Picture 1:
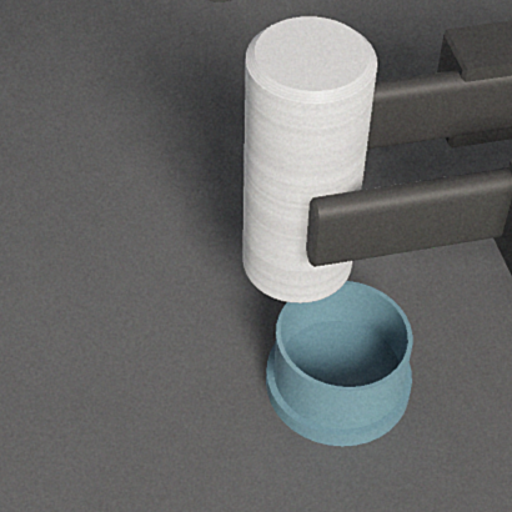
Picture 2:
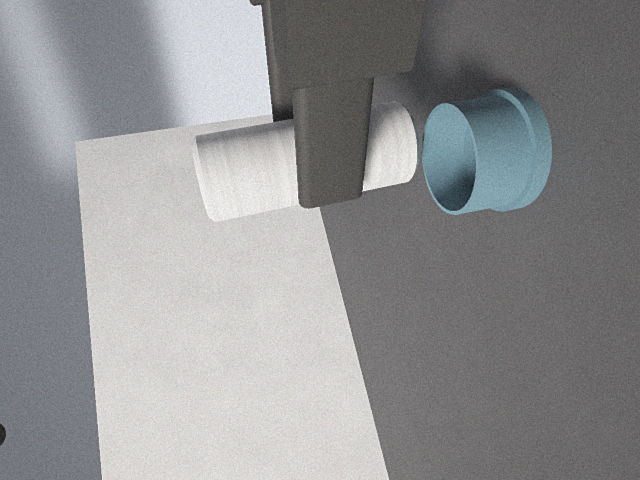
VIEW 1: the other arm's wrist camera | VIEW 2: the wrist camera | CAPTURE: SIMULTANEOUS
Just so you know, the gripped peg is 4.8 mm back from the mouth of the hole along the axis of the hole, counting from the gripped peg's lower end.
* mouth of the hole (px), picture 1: [344, 333]
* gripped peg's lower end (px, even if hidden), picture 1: [297, 263]
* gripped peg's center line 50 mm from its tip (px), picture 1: [305, 136]
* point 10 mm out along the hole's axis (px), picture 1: [347, 310]
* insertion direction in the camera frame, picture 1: [-0.03, 0.72, 0.70]
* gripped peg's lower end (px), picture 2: [403, 141]
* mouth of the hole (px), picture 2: [446, 160]
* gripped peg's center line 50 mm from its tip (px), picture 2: [276, 166]
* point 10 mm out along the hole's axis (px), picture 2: [419, 165]
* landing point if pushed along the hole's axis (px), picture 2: [415, 140]
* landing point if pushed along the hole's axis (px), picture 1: [296, 274]

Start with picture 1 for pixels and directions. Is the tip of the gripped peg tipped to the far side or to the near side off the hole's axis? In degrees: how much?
far side, 2°

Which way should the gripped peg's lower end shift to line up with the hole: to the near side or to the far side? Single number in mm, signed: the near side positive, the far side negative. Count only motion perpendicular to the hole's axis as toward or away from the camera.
19

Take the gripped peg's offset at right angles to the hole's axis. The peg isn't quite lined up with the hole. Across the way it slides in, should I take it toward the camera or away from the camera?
toward

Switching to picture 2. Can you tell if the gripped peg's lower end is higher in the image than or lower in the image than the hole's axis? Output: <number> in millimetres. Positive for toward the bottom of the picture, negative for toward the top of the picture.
-9

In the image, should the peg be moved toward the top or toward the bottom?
Bottom
